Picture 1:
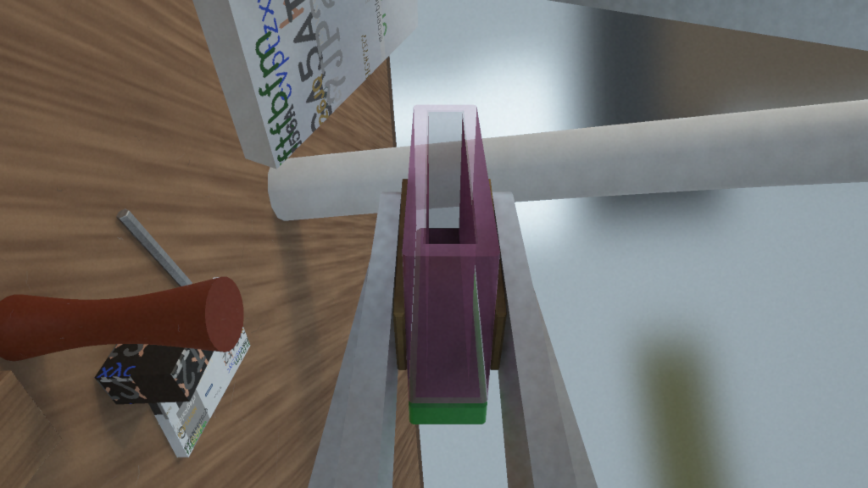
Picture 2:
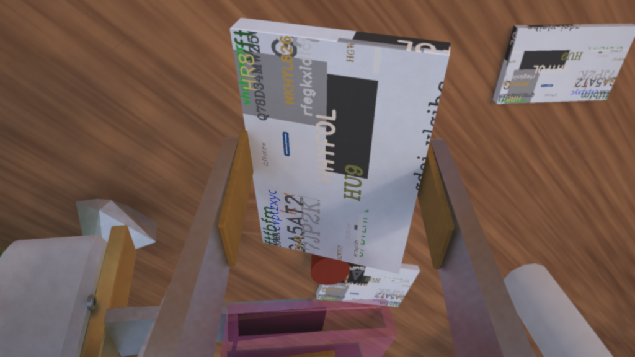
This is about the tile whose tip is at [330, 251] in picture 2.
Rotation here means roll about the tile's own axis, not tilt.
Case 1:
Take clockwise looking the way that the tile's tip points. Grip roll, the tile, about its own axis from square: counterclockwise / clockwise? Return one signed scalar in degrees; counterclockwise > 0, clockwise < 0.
-15
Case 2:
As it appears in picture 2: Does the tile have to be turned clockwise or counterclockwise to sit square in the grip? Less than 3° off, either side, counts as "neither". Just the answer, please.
Counterclockwise
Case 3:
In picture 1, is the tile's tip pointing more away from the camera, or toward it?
Away
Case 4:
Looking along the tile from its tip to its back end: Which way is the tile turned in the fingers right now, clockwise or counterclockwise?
Counterclockwise
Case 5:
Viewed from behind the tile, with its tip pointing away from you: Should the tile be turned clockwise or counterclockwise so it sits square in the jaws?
Counterclockwise
